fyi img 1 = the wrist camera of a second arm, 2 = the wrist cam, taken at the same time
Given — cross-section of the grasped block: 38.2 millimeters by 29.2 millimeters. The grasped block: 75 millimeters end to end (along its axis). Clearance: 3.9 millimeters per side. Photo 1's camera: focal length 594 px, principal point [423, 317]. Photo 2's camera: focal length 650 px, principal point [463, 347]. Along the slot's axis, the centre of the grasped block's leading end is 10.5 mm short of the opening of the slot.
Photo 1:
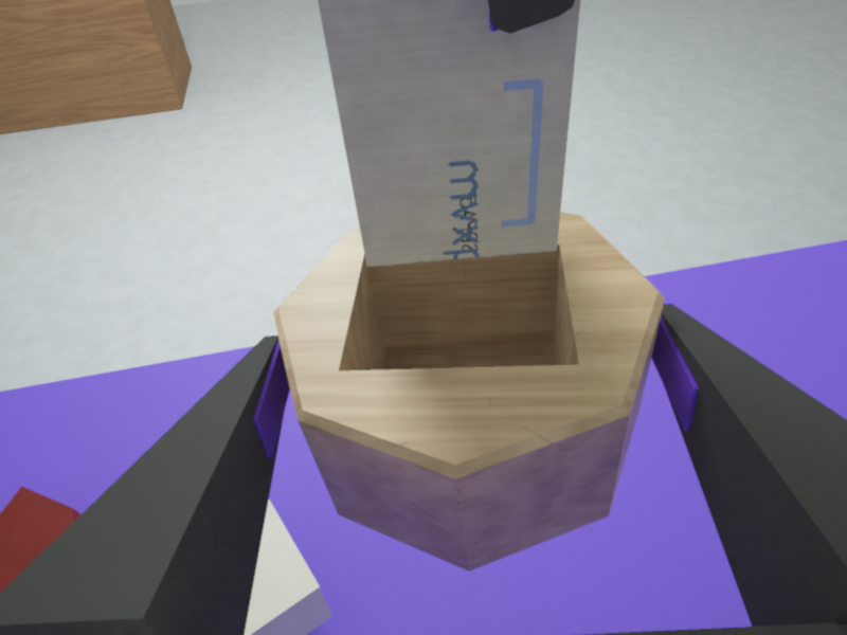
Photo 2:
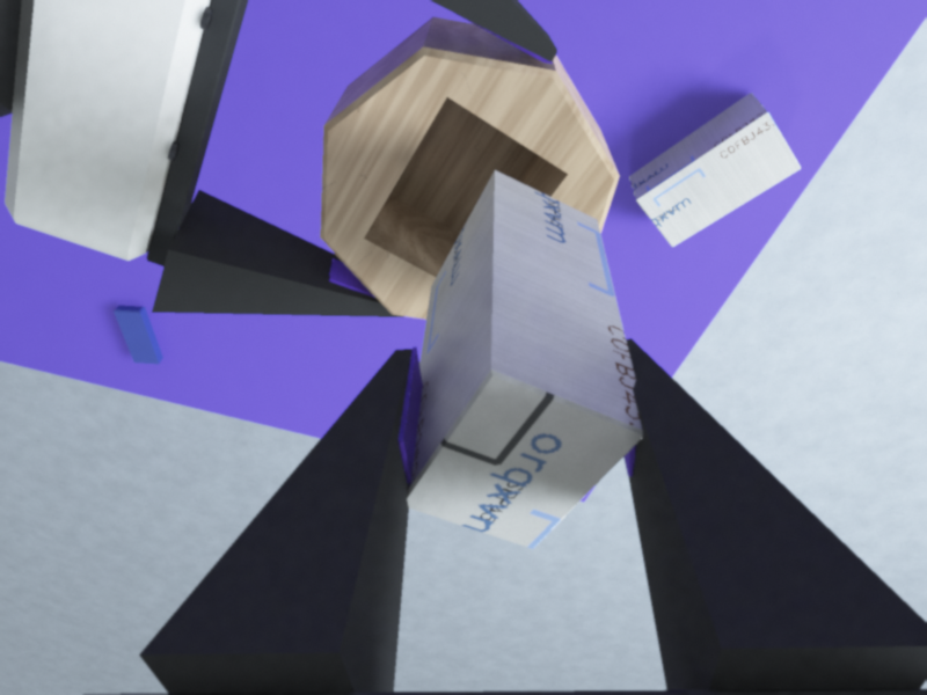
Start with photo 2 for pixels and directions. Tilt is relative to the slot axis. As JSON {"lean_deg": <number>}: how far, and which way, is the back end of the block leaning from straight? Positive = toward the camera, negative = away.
{"lean_deg": -1.7}
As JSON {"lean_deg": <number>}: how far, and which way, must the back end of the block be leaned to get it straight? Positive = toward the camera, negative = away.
{"lean_deg": 1.7}
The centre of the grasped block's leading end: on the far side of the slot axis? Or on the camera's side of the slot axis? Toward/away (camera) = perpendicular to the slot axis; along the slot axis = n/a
far side
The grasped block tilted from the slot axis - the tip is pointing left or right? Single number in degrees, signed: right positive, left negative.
+1.0
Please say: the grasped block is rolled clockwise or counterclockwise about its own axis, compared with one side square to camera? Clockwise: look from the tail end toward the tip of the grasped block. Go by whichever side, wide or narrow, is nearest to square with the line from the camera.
clockwise
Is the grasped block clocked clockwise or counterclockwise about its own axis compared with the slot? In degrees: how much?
5.9 degrees counterclockwise
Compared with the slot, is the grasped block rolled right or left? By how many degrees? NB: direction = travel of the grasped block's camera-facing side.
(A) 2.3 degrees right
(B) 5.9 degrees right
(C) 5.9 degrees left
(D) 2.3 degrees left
C
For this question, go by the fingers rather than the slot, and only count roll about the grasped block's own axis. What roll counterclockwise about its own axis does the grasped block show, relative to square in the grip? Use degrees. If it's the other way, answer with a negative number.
-30.5
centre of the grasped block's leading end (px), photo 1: [455, 219]
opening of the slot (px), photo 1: [457, 302]
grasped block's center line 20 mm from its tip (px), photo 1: [451, 134]
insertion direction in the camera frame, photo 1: [0.11, 0.72, 0.69]
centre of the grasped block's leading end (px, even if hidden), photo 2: [510, 253]
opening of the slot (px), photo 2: [462, 207]
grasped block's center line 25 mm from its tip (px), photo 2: [511, 308]
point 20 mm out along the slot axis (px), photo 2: [459, 242]
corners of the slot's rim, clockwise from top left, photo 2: [447, 96], [568, 174], [474, 298], [363, 238]
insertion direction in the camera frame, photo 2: [0.03, -0.61, 0.79]
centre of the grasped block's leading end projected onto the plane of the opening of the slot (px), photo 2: [509, 234]
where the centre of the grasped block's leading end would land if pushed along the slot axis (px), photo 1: [459, 257]
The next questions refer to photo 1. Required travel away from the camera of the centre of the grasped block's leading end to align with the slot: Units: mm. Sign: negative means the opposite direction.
-15.4
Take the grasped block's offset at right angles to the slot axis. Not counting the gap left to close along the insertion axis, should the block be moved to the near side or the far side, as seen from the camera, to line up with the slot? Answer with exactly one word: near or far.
near
